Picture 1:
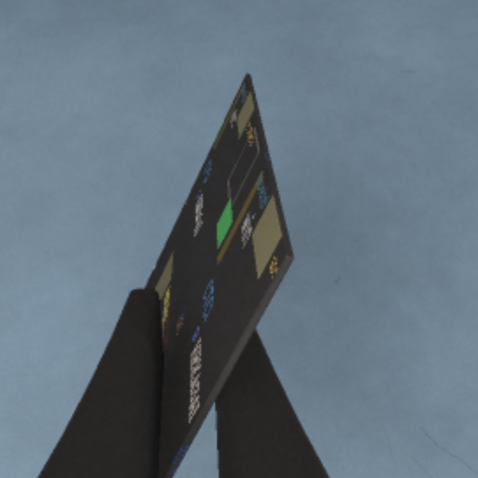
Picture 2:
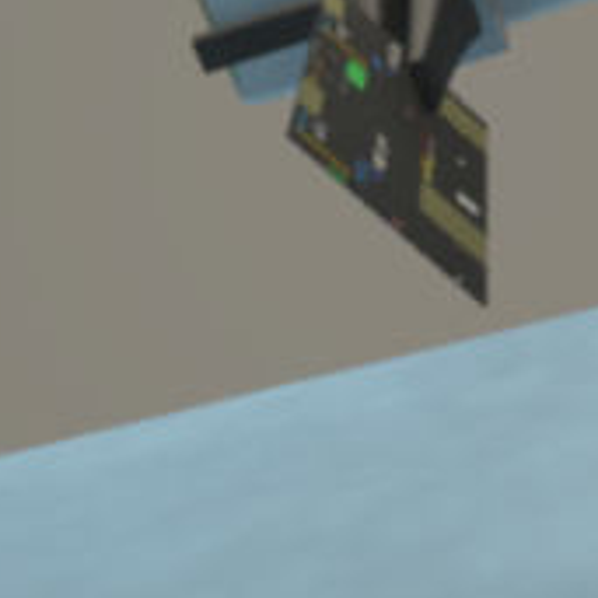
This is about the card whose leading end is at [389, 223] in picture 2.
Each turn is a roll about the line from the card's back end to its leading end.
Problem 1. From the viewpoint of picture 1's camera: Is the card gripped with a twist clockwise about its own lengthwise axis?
yes
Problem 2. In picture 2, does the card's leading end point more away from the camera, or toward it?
toward
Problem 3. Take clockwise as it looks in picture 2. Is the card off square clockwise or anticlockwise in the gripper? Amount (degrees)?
anticlockwise, 26°
